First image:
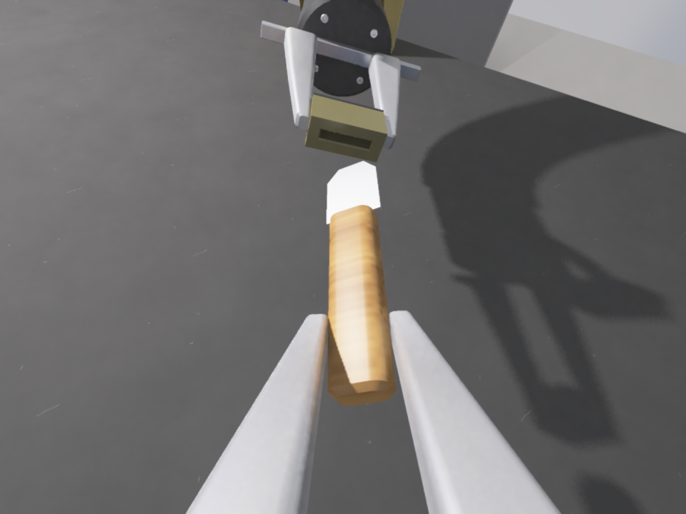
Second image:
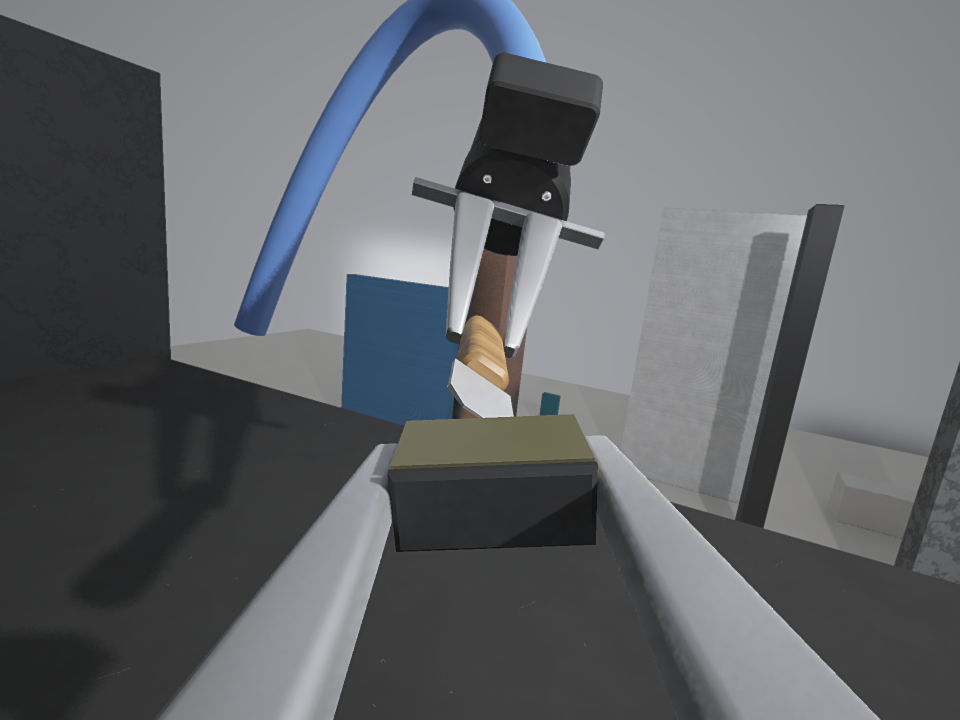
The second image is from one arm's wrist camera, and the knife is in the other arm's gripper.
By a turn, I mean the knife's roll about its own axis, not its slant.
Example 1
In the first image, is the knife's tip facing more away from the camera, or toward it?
away

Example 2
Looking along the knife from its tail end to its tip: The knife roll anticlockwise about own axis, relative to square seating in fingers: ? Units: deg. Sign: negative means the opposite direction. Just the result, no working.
+20
